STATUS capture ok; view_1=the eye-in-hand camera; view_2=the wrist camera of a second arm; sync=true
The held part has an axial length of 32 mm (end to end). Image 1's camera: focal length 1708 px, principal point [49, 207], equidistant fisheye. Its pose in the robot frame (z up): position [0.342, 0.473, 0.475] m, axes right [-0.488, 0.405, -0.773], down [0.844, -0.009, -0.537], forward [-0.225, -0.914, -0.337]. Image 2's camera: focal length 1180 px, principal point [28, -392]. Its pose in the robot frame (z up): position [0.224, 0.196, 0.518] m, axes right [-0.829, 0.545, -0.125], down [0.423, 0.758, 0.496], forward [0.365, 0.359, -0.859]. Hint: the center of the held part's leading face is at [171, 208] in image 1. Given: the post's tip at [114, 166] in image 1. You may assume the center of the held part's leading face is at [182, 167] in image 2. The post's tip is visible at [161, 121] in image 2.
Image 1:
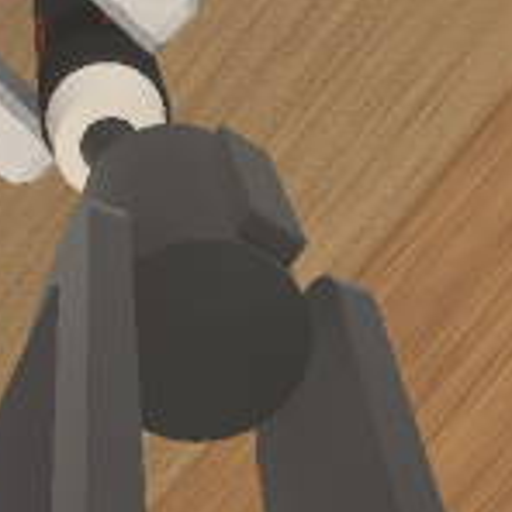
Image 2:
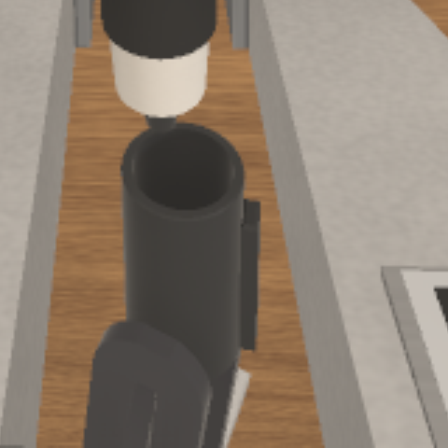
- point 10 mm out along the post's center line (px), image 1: [120, 197]
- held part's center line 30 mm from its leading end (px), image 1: [199, 331]
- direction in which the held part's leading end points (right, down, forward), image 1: [-0.01, -0.32, 0.95]
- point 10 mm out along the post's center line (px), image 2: [162, 176]
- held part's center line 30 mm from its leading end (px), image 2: [183, 317]
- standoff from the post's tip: 12 mm
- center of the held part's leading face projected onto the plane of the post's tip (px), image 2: [181, 100]
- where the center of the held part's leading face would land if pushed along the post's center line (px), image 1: [160, 169]
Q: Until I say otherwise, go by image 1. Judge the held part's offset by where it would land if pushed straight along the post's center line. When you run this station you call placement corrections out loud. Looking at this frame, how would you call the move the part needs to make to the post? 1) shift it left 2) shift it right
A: 1
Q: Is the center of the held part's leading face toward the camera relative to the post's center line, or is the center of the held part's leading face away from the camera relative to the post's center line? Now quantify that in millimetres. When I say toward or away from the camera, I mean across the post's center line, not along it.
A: away, 1 mm
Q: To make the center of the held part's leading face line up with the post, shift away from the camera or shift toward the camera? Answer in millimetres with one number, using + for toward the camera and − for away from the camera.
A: 1
